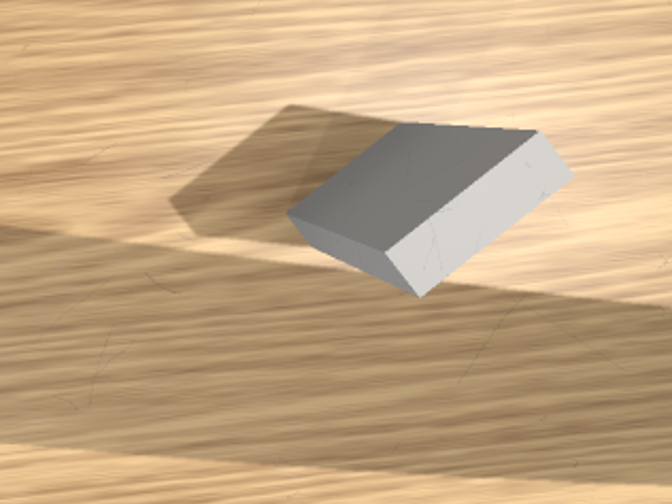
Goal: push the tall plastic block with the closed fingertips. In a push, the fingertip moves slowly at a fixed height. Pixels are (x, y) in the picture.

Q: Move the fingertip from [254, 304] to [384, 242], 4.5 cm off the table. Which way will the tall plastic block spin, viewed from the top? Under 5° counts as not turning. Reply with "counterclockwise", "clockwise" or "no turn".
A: counterclockwise
